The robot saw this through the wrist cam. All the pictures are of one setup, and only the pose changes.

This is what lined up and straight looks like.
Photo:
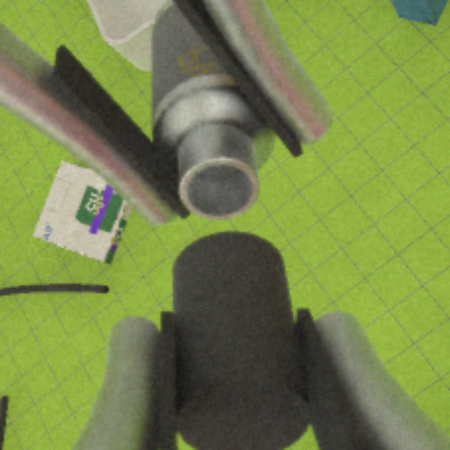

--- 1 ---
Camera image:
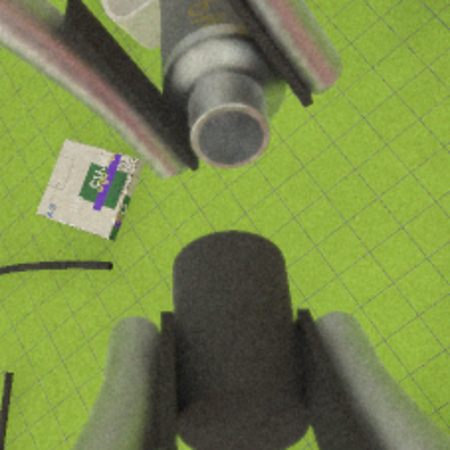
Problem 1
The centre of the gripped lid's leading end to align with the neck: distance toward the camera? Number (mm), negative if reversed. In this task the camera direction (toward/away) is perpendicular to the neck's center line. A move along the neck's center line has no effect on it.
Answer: +5.8

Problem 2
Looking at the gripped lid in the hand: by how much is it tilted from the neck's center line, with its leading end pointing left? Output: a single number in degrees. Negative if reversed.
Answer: -0.4

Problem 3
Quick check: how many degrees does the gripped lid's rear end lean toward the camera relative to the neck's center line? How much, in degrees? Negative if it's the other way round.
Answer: -2.7

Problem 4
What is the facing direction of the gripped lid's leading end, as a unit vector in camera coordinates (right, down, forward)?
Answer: [0.00, -0.71, 0.70]

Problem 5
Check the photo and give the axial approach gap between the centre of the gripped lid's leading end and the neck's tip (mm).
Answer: 28.4

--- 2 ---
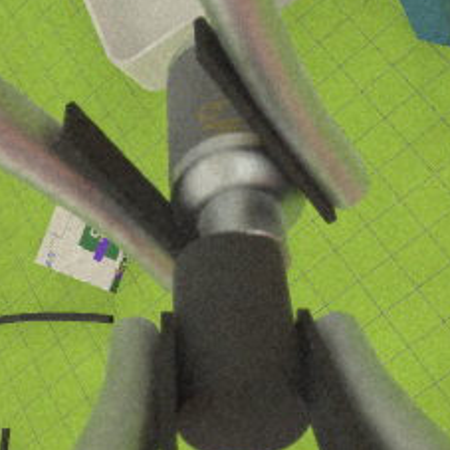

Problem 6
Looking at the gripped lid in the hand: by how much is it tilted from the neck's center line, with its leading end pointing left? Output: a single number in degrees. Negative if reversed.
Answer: 0.0

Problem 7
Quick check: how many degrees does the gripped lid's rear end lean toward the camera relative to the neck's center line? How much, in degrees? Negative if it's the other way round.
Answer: 0.0

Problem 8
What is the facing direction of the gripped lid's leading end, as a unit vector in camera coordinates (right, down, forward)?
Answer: [0.00, -0.67, 0.74]

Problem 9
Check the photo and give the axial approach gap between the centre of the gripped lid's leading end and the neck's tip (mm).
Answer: 1.3
